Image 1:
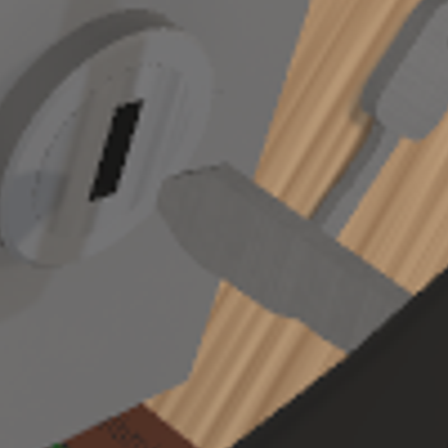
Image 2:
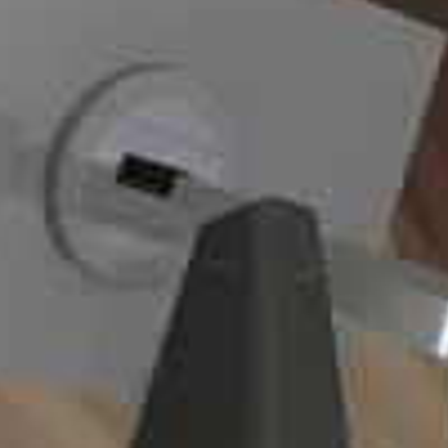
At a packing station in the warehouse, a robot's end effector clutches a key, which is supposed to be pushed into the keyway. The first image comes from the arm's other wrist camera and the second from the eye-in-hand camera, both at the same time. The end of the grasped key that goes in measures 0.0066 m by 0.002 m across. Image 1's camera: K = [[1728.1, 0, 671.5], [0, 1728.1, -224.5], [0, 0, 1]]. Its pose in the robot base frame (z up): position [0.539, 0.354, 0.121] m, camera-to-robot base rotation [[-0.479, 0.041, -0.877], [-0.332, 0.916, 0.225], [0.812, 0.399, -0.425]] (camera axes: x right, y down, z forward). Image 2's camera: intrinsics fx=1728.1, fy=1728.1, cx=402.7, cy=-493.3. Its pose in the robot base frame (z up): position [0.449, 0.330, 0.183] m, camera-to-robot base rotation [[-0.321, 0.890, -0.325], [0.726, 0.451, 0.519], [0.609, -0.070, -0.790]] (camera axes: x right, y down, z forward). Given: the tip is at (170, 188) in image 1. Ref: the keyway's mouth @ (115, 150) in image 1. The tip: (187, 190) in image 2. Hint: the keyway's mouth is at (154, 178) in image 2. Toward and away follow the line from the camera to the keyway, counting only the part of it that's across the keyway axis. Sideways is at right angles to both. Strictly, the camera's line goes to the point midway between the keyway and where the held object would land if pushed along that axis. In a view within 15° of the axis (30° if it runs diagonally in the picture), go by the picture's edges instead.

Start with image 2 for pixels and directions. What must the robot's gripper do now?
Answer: It's lined up and straight, so slide it straight in.
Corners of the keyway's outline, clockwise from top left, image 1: (115, 106), (144, 98), (115, 193), (86, 202)
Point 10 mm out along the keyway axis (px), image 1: (223, 229)
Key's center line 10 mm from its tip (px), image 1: (282, 270)
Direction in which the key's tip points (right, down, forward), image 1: [-0.81, -0.40, 0.42]
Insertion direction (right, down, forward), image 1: [-0.81, -0.40, 0.43]
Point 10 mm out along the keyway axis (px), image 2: (218, 208)
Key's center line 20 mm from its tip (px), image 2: (331, 258)
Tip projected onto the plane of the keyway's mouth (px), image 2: (156, 175)
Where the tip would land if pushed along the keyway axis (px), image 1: (117, 150)
